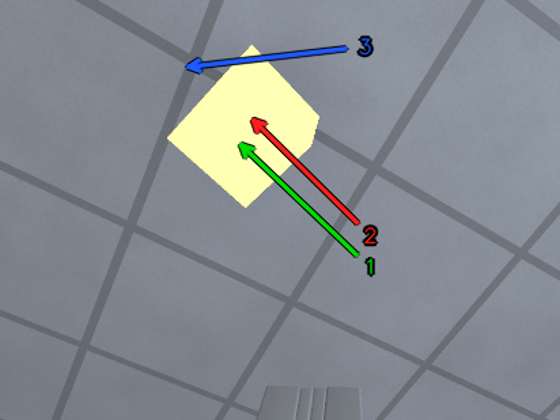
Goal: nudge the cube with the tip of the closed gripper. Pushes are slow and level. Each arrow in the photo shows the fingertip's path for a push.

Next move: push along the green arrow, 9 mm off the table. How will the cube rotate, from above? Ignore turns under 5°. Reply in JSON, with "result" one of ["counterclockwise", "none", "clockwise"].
{"result": "clockwise"}
